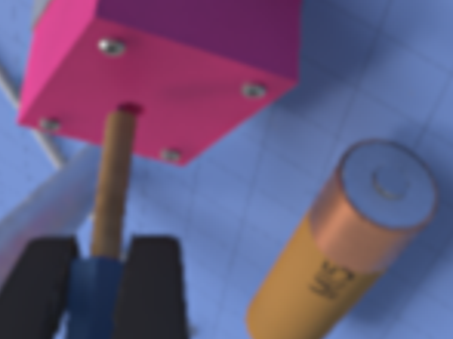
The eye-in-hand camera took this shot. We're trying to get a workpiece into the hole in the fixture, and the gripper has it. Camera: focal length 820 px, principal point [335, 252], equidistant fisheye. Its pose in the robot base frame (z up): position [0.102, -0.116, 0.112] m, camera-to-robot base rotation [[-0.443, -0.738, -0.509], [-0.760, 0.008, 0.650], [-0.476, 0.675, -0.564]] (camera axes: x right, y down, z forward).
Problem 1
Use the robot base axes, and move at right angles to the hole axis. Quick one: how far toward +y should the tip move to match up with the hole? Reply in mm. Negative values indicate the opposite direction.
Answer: 2
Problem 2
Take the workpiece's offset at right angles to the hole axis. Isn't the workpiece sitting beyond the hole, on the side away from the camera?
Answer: No
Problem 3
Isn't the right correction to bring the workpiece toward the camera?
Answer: No
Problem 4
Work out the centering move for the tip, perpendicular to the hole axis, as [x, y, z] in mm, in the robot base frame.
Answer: [-3.1, 2.4, -1.6]
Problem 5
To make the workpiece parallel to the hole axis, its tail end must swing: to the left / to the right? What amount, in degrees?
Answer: 1° right
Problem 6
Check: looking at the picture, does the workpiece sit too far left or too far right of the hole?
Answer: Too far left
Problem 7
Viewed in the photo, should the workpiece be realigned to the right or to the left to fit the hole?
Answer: Right
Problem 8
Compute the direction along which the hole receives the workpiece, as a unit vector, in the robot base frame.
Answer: [0.55, 0.18, -0.82]
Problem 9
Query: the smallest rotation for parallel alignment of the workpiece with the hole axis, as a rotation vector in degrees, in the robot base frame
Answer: [1, -1, 0]
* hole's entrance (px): [131, 109]
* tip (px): [122, 118]
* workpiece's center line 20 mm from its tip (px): [108, 225]
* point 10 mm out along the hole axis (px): [126, 159]
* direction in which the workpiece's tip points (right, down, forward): [0.03, -0.96, 0.30]
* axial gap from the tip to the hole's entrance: 4 mm
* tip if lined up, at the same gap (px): [129, 128]
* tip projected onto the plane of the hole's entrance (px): [124, 98]
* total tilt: 1°
